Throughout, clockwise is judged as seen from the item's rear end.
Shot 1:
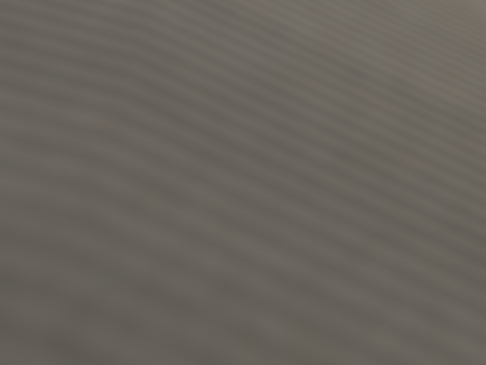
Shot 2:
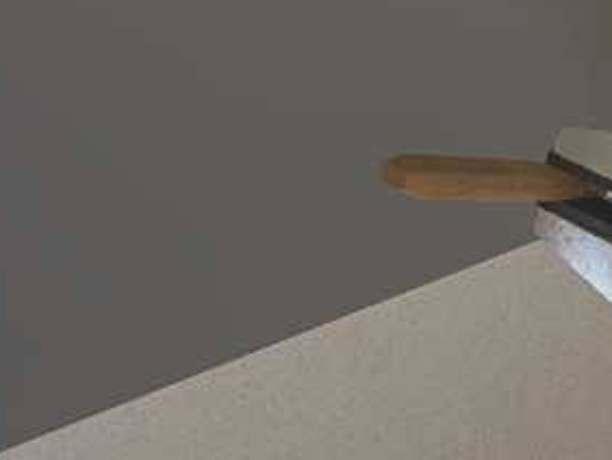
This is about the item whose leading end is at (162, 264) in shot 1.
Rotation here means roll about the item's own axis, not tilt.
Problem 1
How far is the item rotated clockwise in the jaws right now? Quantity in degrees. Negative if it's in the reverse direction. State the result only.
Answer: -4.6

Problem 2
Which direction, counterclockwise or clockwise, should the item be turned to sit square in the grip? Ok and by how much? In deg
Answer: 4.6° clockwise
